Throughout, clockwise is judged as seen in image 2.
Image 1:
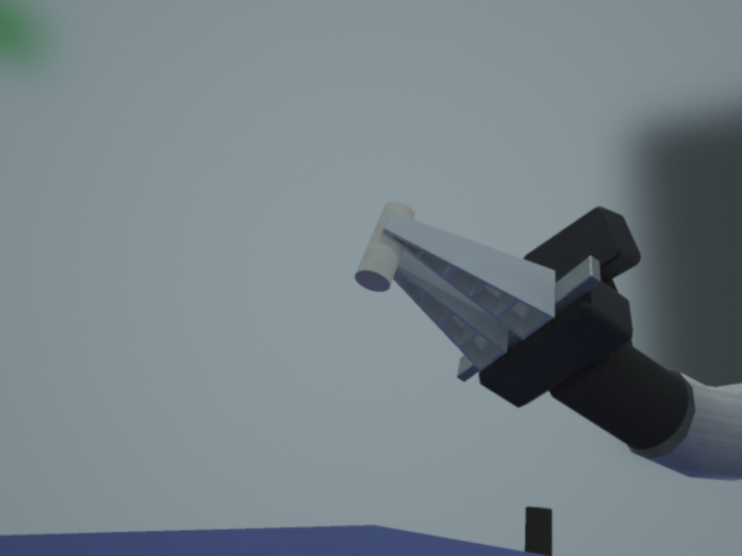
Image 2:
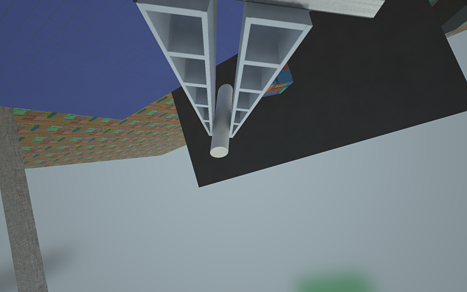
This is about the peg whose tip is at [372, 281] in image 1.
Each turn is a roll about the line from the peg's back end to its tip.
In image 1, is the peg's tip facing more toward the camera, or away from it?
toward

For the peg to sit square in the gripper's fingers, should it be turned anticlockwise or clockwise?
anticlockwise

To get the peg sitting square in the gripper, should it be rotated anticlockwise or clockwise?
anticlockwise

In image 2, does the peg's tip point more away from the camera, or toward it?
away
